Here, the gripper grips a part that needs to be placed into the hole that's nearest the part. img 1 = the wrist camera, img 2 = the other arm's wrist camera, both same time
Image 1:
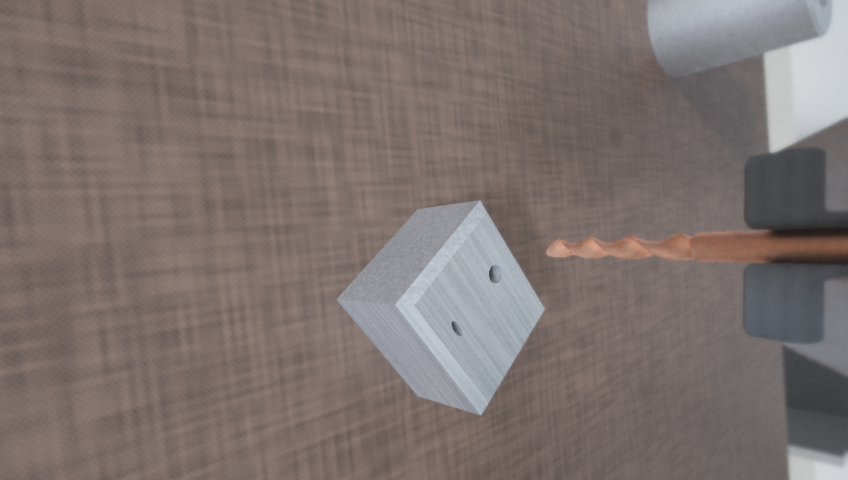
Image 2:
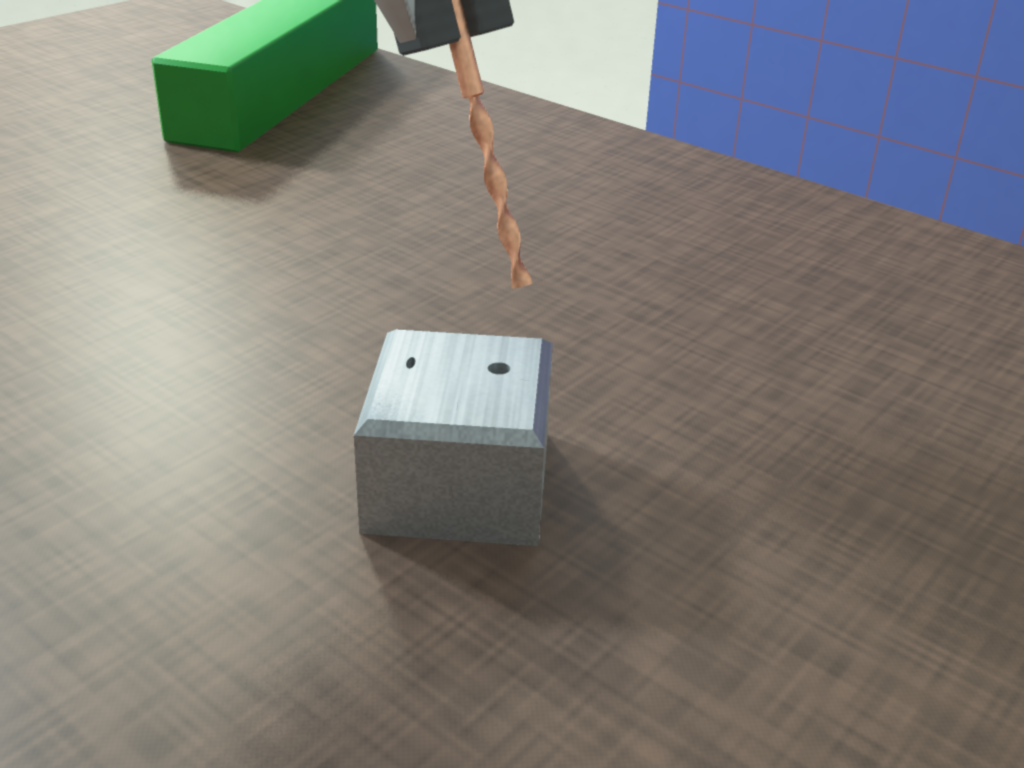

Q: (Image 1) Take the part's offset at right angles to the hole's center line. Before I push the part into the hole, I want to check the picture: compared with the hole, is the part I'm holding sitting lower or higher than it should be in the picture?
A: higher
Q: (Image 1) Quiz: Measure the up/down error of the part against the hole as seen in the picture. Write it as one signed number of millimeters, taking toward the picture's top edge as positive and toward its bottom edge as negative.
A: +4.6 mm
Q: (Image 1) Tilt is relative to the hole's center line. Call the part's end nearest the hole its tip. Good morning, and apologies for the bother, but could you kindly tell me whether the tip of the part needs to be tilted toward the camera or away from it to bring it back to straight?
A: Toward
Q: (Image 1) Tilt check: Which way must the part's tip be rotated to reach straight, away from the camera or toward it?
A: The tip must be rotated 21° toward the camera.
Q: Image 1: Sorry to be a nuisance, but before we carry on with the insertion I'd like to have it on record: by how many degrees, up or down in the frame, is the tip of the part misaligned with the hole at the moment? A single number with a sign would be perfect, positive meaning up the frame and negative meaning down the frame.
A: +2°
